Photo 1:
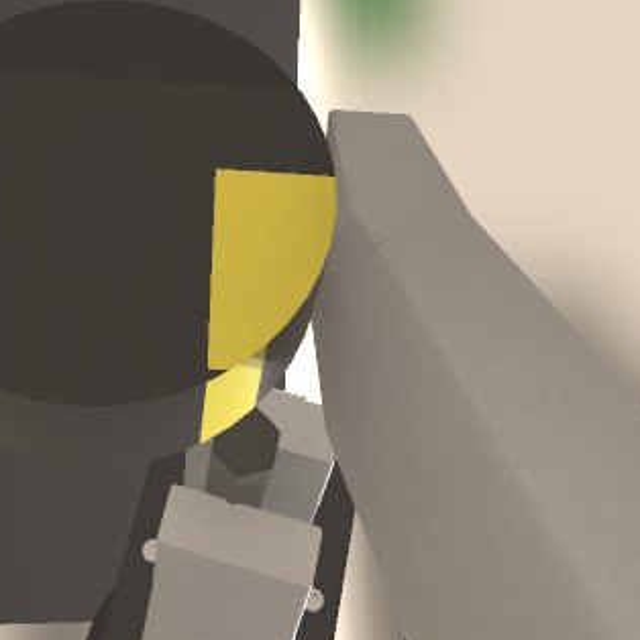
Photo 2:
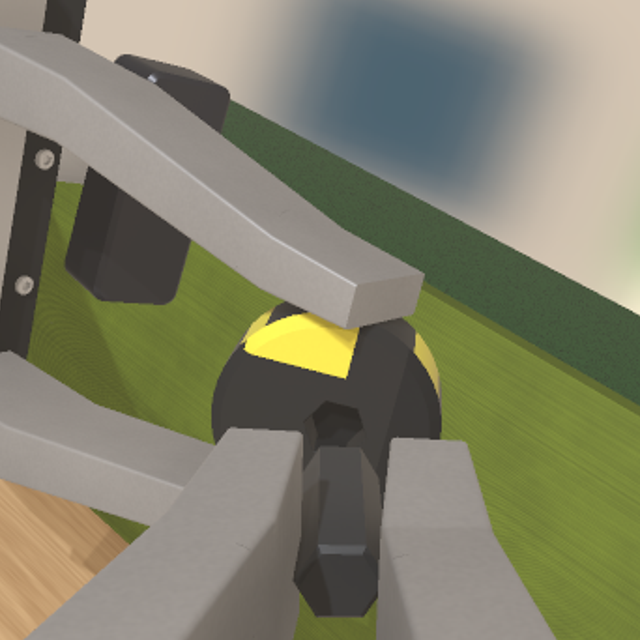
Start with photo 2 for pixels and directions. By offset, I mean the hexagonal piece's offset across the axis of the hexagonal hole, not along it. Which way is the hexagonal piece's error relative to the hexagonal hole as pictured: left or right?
Right
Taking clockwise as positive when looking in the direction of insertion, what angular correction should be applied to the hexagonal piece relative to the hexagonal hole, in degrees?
12°
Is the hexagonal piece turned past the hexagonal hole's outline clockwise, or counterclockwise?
counterclockwise
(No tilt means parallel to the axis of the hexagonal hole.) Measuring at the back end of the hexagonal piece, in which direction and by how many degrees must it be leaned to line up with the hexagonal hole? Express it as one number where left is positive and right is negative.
+6°
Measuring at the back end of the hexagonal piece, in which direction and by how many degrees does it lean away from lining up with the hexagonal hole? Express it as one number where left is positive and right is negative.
-6°
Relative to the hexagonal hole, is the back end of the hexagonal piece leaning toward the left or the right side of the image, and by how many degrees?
Toward the right side, 6 degrees
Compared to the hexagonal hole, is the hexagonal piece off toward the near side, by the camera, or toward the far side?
Toward the near side, 19 mm.
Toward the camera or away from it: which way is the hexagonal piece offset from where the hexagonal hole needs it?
Toward
